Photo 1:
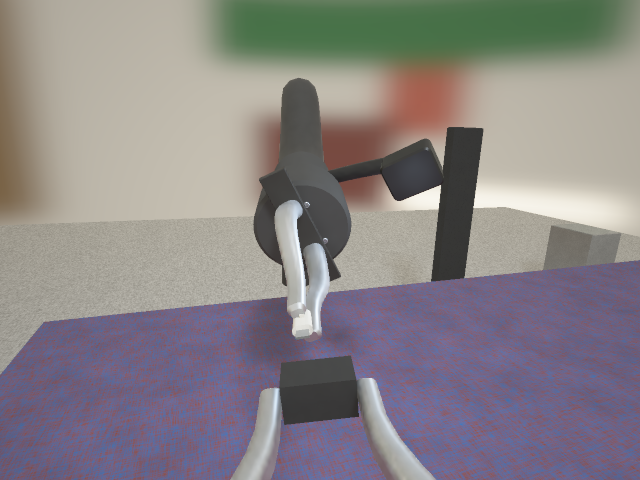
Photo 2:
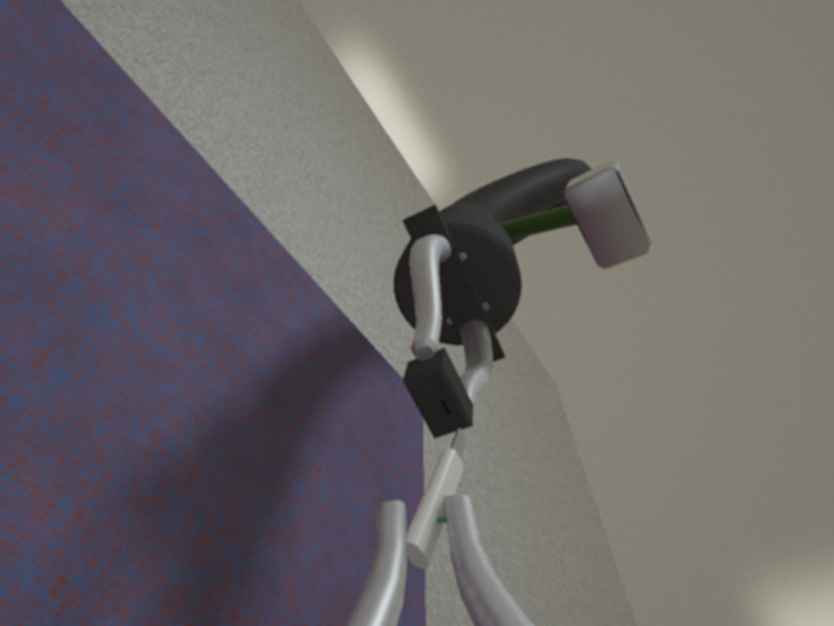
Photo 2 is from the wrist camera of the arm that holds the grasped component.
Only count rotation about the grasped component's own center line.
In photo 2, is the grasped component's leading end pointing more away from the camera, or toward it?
away
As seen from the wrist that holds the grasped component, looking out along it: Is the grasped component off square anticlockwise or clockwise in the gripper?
anticlockwise
